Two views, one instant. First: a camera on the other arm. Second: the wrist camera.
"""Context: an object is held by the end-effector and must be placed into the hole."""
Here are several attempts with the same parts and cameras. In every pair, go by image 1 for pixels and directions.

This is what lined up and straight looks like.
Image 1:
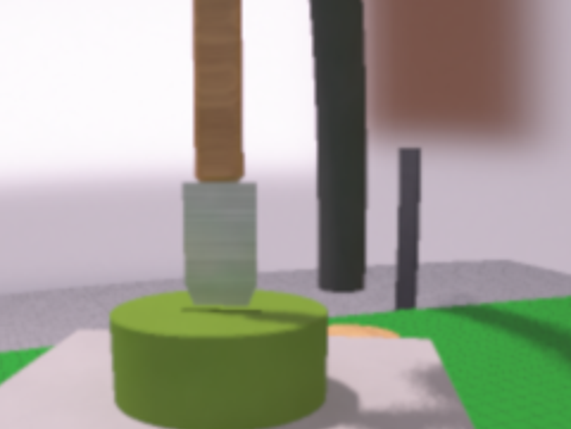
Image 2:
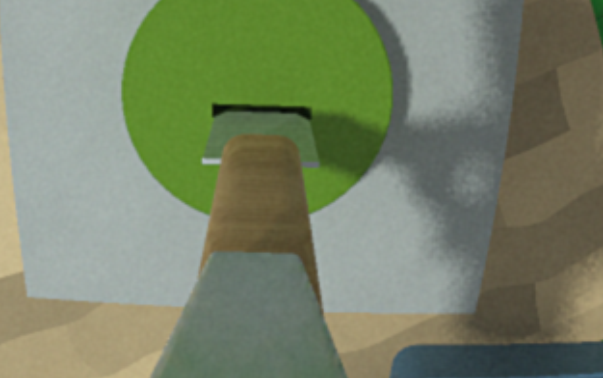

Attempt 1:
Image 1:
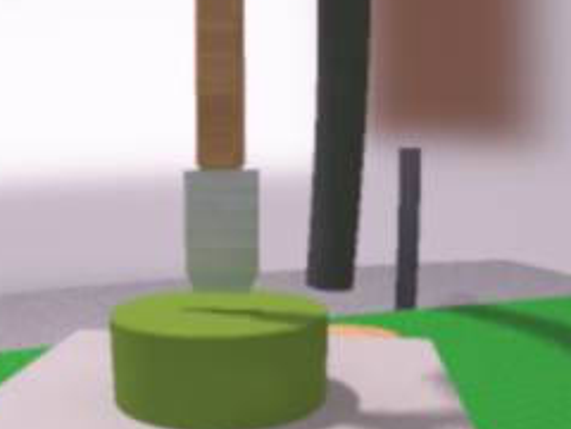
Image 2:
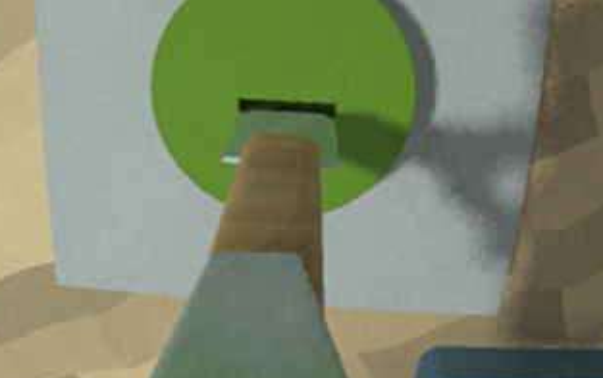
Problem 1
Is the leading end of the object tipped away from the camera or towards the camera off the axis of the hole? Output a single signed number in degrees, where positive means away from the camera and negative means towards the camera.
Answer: 0.3
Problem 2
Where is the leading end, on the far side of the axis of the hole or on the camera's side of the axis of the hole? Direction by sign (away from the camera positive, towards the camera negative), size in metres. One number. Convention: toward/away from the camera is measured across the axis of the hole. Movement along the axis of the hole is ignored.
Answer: -0.0001
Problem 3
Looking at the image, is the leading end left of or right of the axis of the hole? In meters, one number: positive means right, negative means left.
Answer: 0.0004
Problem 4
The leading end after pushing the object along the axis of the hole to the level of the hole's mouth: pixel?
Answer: (222, 310)
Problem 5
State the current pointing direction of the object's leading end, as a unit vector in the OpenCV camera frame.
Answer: [0.01, 0.95, 0.30]

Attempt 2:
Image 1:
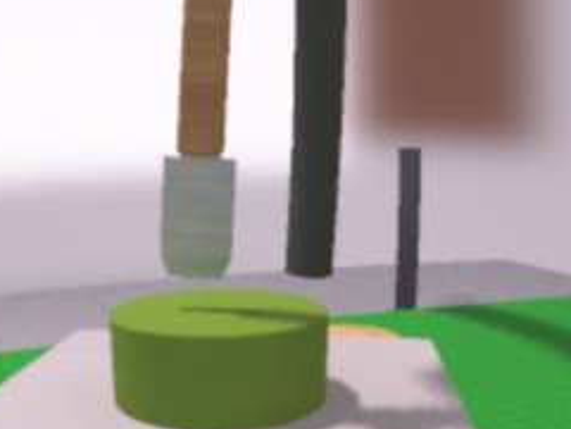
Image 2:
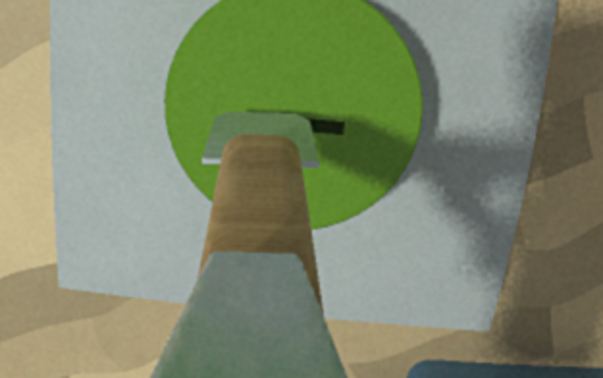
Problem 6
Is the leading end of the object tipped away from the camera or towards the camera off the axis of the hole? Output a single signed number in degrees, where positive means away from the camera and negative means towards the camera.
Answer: 1.4
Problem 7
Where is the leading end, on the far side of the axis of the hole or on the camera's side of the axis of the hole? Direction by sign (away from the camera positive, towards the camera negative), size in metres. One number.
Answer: 0.0068
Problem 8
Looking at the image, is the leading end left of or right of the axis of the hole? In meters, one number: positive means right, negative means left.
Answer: -0.0094
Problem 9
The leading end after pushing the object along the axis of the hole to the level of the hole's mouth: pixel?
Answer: (195, 307)
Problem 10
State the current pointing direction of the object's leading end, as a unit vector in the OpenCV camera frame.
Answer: [-0.05, 0.95, 0.32]

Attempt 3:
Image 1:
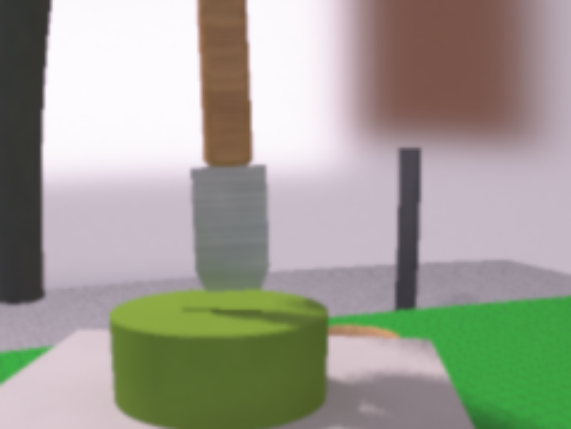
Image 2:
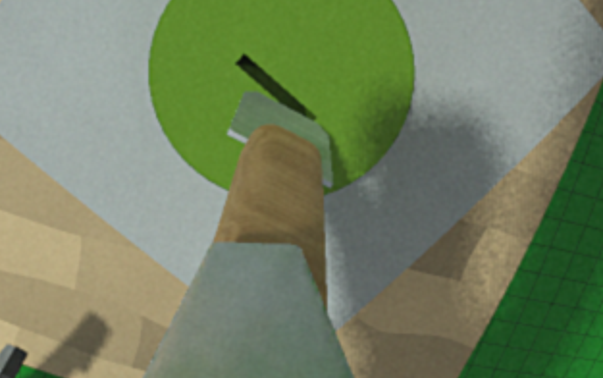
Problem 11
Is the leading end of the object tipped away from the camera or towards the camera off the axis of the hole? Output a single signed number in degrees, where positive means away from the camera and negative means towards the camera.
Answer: 1.7
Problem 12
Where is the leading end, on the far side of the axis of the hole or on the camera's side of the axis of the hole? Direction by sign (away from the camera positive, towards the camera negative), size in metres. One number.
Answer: -0.0013
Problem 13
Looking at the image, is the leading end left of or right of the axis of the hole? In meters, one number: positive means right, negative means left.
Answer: 0.0045
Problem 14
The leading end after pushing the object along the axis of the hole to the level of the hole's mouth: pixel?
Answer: (233, 311)
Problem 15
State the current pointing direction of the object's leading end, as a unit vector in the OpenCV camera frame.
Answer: [0.04, 0.94, 0.33]
